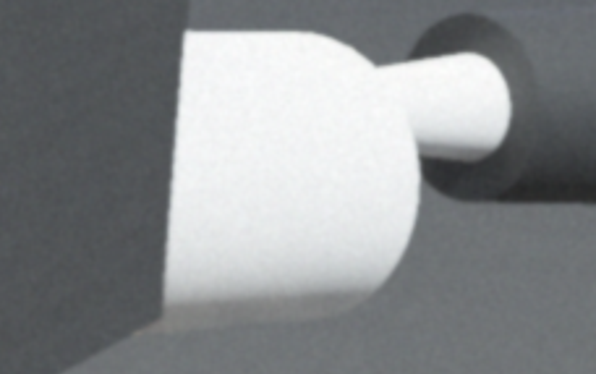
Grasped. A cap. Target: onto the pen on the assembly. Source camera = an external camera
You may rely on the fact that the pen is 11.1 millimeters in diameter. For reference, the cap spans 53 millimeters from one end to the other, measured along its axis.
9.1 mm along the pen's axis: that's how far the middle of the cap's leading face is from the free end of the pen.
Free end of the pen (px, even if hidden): (332, 110)
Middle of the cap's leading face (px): (300, 177)
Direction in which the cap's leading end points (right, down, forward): [0.45, -0.11, 0.89]
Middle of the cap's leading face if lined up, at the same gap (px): (209, 112)
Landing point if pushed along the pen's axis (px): (422, 174)
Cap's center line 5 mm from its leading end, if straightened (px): (230, 180)

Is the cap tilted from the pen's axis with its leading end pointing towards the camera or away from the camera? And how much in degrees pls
Away, 9°

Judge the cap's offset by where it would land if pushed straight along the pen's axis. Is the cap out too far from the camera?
No
